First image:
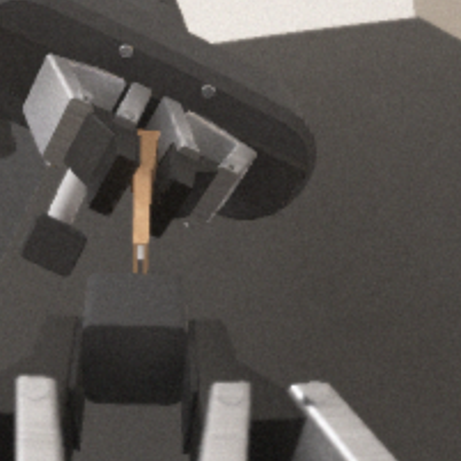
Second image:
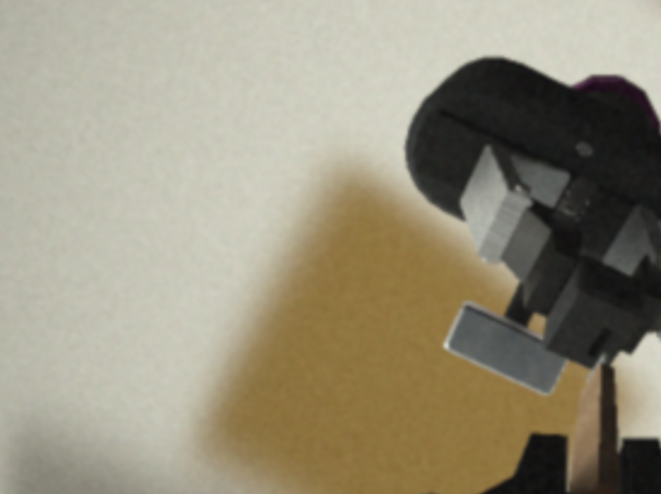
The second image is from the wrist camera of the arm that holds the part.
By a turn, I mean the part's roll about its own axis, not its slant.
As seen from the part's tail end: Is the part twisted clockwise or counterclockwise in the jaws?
Clockwise
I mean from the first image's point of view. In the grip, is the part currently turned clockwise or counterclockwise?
Counterclockwise
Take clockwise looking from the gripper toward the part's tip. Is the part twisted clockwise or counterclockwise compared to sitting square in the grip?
Clockwise
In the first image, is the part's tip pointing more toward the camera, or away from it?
Toward
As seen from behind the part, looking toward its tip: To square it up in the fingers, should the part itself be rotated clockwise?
No
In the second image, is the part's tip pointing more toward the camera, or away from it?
Away
